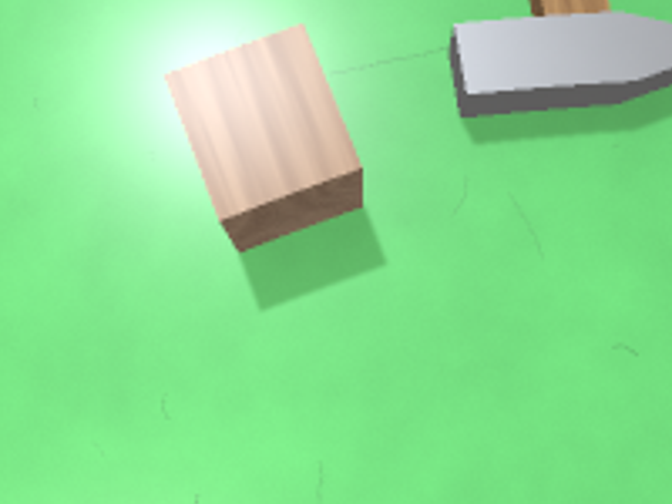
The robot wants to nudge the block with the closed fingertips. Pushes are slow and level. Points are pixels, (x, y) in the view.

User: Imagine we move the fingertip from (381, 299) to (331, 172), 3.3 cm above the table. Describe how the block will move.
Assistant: It slides, and turns counterclockwise by about 5° (seen from above).
